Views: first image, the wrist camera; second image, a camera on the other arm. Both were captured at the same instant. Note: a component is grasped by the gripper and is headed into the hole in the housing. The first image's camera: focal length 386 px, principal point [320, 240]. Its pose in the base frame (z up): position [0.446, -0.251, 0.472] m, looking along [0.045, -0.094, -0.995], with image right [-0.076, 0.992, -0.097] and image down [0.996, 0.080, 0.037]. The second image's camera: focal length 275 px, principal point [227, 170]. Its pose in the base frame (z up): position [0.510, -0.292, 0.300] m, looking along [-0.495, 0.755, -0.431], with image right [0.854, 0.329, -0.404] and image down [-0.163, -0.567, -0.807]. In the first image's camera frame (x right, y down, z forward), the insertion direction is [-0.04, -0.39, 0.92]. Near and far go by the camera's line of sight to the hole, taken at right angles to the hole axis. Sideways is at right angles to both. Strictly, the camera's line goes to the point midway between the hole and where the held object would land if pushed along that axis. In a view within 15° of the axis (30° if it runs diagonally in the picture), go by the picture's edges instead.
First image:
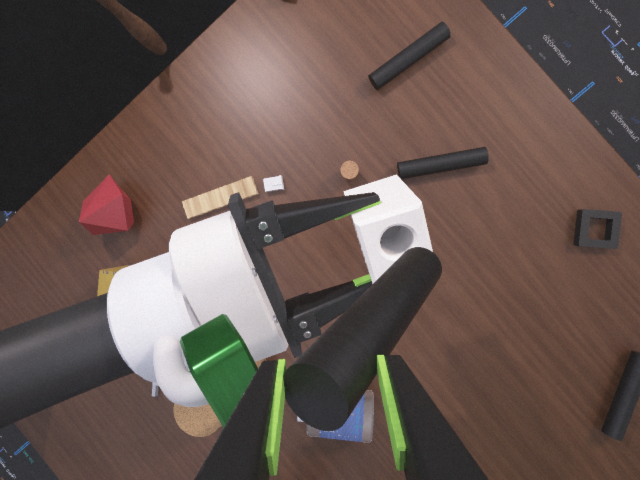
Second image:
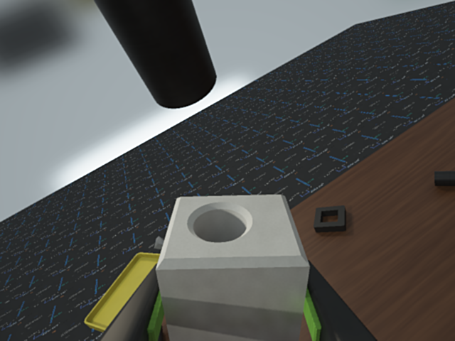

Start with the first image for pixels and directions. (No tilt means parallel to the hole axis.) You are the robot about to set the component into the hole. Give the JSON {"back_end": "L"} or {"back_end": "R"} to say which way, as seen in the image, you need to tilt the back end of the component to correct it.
{"back_end": "R"}
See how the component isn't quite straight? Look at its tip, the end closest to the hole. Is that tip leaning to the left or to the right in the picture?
Right
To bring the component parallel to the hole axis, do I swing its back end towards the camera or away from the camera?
away
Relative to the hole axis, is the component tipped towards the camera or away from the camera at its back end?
towards
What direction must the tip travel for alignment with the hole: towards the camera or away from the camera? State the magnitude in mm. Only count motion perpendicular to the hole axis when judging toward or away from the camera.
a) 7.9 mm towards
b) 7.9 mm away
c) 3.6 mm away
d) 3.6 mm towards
b
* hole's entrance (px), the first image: [397, 242]
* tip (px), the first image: [420, 267]
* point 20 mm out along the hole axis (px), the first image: [406, 257]
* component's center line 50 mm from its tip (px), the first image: [380, 316]
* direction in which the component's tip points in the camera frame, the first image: [0.50, -0.29, 0.82]
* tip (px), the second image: [184, 84]
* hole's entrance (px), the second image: [219, 220]
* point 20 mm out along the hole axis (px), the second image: [217, 171]
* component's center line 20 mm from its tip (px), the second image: [153, 17]
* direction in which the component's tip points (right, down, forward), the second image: [0.24, 0.53, 0.81]
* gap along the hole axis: 48.2 mm
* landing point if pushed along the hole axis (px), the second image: [197, 218]
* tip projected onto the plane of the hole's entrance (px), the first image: [397, 228]
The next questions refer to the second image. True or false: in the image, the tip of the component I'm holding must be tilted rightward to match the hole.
False
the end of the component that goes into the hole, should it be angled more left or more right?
left
